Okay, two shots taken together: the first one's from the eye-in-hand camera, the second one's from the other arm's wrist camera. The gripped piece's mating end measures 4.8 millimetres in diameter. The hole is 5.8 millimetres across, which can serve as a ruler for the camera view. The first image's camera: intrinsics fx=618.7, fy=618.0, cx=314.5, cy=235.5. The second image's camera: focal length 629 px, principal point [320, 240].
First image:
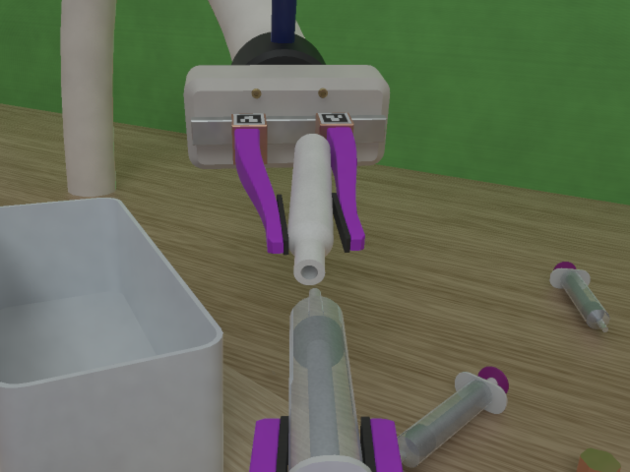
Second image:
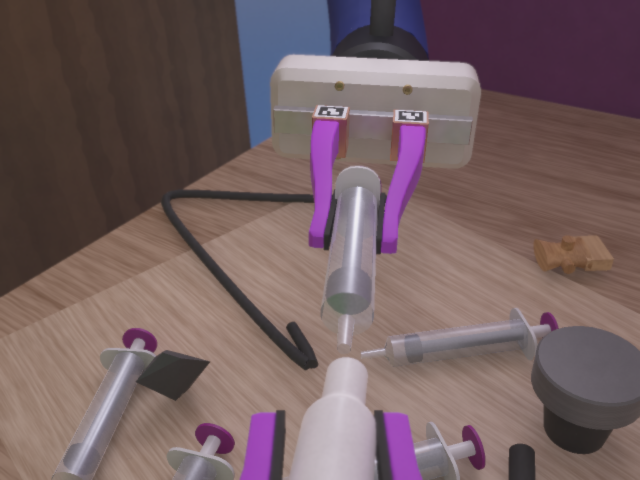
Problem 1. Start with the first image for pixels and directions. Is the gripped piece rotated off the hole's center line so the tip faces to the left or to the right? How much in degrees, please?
Left, 2°

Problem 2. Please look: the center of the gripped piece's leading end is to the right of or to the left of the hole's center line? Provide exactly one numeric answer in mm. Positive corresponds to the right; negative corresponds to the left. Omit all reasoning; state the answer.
1.9

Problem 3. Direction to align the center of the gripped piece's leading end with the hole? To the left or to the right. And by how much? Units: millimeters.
Left, 1.9 mm

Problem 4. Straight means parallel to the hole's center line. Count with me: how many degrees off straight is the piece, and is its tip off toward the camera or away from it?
6 degrees, away from the camera.

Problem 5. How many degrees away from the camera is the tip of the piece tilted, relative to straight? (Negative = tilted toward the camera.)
6°

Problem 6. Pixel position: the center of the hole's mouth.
[309, 272]

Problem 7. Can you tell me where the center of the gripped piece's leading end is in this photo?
[314, 293]

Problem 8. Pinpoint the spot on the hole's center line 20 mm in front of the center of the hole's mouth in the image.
[308, 308]

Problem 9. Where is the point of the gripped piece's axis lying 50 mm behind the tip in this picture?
[321, 393]

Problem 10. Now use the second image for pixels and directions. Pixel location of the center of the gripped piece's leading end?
[343, 348]

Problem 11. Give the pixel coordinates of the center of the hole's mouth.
[347, 374]

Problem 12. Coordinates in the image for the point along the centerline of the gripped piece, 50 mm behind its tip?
[352, 254]

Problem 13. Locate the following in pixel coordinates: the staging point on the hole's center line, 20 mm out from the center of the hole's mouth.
[353, 333]

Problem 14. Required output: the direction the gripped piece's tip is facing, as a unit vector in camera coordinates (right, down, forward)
[-0.09, 0.50, -0.86]

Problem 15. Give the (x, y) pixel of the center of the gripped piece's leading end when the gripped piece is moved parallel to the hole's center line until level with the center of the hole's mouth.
[339, 374]

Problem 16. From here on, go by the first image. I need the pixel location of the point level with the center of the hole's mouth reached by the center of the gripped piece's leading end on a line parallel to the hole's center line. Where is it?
[315, 272]

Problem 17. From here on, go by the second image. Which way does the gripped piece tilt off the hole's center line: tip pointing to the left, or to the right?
Right

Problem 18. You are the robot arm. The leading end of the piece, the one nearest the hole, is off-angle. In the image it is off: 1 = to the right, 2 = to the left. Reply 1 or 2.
1
